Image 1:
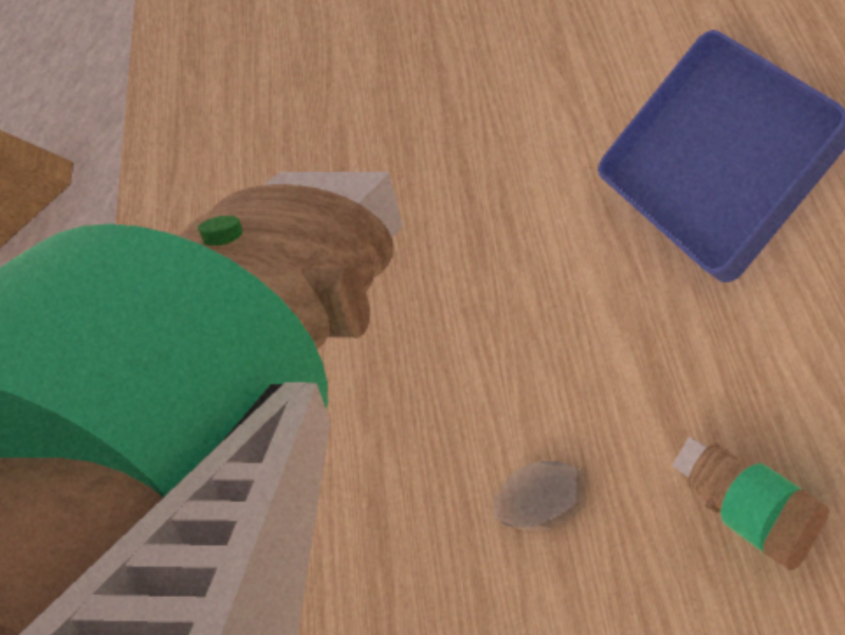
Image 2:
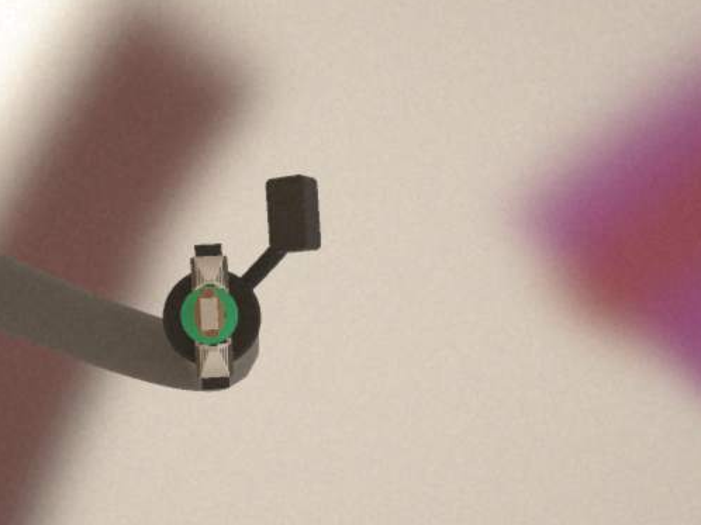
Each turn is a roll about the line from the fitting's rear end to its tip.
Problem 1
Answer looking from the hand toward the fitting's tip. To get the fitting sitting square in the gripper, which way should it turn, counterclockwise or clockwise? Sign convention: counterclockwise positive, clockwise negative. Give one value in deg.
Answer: 0

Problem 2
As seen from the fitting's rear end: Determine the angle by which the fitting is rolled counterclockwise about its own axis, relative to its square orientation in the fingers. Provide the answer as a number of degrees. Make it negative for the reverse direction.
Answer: 0
